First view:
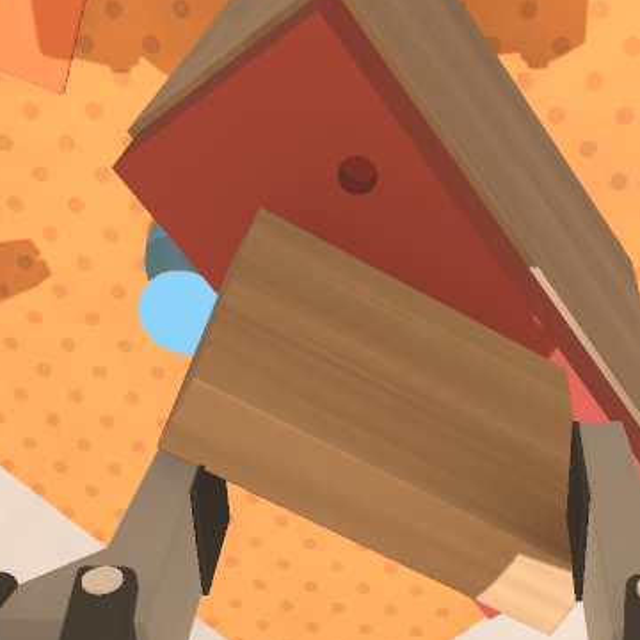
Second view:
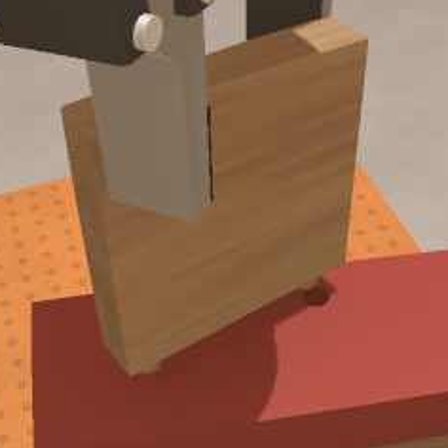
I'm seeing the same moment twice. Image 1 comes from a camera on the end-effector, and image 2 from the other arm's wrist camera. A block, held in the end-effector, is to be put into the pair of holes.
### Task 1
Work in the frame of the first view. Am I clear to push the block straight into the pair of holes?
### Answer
Not yet. Turn the block 26° clockwise, as seen from its back end. Shift the block 5.0 mm to the right and 4.3 mm nearer to the camera. Then push it straight in.
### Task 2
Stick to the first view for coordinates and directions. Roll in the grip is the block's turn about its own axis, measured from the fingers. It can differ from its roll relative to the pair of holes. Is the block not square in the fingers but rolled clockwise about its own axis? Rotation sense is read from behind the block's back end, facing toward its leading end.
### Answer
Yes
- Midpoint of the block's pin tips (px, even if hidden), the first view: [402, 301]
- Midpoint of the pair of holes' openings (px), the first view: [433, 277]
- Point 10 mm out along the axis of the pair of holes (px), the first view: [430, 301]
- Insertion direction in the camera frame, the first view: [0.09, -0.54, 0.83]
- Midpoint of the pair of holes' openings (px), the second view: [225, 308]
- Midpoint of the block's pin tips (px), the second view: [229, 321]
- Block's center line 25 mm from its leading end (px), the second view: [227, 244]
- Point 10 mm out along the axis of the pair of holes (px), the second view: [224, 279]
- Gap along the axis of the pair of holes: 2.2 mm
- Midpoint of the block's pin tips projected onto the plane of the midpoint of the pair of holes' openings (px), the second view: [229, 327]
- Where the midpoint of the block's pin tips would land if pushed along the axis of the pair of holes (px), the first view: [403, 296]
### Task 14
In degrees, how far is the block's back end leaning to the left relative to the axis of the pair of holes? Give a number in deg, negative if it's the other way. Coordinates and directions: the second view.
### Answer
0
